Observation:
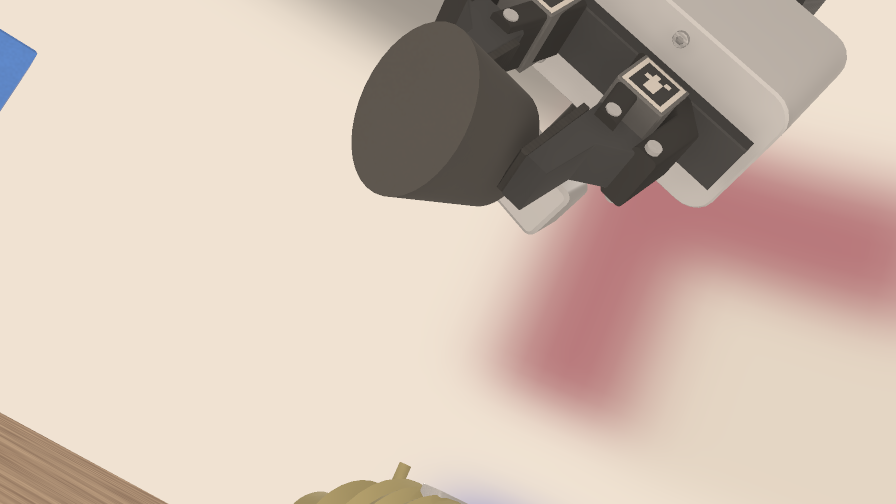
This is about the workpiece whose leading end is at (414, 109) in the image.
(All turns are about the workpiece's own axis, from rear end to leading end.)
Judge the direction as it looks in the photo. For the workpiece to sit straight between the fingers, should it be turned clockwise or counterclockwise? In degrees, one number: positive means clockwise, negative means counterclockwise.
17
